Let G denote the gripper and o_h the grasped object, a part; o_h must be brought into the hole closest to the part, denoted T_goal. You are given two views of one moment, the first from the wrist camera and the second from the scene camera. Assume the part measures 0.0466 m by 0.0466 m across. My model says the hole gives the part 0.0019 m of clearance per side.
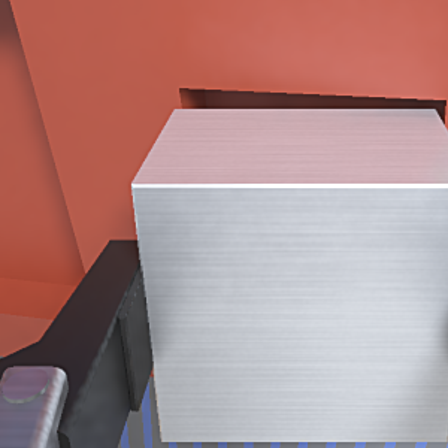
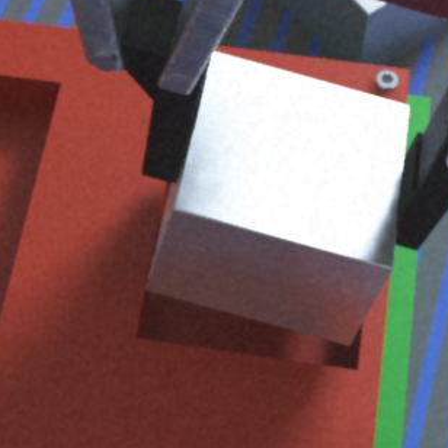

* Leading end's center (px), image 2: (262, 236)
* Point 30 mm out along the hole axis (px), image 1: (278, 311)

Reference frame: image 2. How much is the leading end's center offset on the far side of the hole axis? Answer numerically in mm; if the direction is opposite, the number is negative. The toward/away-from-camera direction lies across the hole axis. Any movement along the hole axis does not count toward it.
1.3

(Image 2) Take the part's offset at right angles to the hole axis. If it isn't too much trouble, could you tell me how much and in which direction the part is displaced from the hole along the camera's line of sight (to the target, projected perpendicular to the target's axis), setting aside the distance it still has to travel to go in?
1.3 mm away from the camera
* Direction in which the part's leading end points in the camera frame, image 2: [-0.19, 0.62, 0.76]

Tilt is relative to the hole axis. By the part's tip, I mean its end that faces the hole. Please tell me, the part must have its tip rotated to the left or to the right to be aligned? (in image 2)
To the right.

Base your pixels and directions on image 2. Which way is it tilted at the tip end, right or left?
left
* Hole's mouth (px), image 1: (312, 205)
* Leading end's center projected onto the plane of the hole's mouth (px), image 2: (261, 252)
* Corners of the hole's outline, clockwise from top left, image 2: (171, 155), (377, 182), (357, 370), (135, 337)
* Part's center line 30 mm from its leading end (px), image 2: (296, 156)

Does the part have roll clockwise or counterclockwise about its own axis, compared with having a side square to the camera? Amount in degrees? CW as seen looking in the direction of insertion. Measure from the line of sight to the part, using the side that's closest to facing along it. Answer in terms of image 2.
Counterclockwise, 10 degrees
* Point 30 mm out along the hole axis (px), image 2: (265, 189)
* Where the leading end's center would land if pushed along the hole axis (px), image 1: (311, 200)

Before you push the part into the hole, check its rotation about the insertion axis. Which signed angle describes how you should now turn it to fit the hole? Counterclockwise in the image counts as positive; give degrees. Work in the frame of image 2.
+2°

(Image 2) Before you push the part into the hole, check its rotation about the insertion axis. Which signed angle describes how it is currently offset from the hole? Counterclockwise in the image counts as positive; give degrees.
-2°

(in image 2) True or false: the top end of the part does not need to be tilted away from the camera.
True

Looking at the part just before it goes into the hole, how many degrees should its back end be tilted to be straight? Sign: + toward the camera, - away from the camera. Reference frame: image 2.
+6°
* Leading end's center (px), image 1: (304, 222)
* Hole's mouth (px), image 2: (260, 257)

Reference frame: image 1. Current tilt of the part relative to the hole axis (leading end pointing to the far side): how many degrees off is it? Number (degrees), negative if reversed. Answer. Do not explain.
10

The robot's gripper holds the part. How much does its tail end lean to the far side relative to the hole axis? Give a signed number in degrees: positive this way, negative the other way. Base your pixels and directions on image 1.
-10

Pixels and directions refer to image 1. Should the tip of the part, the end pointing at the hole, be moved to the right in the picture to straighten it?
Yes

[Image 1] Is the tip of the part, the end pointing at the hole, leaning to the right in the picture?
No
